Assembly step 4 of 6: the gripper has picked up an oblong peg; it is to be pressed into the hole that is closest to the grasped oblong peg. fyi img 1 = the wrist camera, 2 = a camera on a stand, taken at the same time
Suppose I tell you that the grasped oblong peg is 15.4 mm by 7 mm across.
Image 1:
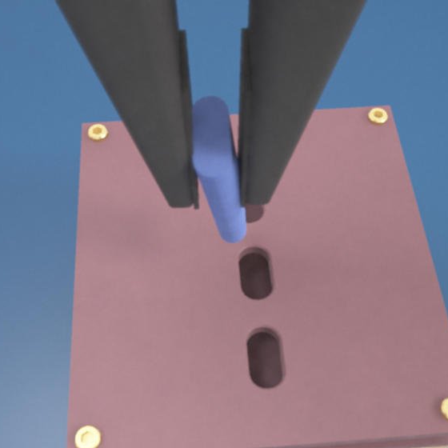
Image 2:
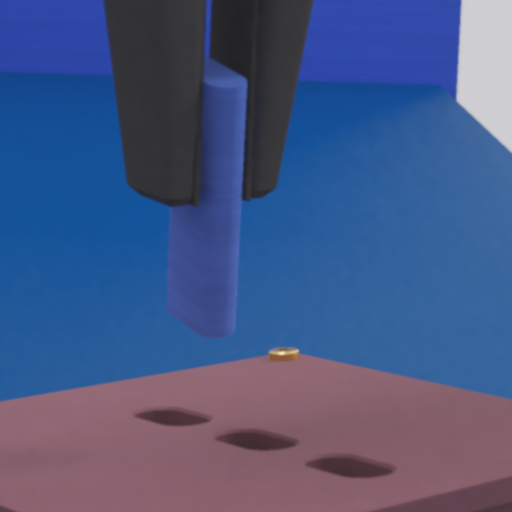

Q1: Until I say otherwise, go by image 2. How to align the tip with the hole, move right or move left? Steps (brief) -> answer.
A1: Tip at [200, 318], hole at [254, 439]
Gap along the axis ≈ 21.0 mm
Pushed straight in, it lands at [205, 440]
Its miss has a component of 49.8 px left
Scale that way ≈ 5.93 px/mm
Offset = 49.8 / 5.93 = 8.4 mm
Answer: Right

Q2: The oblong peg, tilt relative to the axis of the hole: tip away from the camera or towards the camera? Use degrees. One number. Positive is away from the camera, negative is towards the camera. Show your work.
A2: If it were straight, the oblong peg would be seen about 80° from end-on
It's seen about 63° from end-on
Its rear end leans 80 - 63 = 17° towards the camera, so its tip points away from the camera
Answer: 17

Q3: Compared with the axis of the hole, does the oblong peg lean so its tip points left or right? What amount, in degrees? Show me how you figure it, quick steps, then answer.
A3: Tip at [200, 318]
30 mm back along its center line: [207, 154]
If it were straight, that would be at [194, 141]
The difference has a component of 13.2 px right
At about 6.13 px/mm, that's 13.2 / 6.13 = 2.2 mm
Its rear end leans asin(2.2 / 30) = 4° that way, so its tip points left
Answer: Left, 4 degrees

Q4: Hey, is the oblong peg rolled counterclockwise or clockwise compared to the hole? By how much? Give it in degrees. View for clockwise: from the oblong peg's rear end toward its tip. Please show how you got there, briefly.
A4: Across its tip, its midline runs from [182, 323] to [218, 314]
Matched to the hole, that would run from [183, 323] to [217, 313]
So it's rolled about 2° clockwise
Answer: Clockwise, 2 degrees
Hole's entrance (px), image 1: [255, 271]
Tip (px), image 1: [231, 214]
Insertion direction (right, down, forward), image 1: [0.00, 0.44, 0.90]
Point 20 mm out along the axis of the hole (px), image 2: [250, 323]
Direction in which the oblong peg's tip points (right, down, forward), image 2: [-0.09, 0.91, 0.40]
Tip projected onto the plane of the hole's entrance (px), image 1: [231, 256]
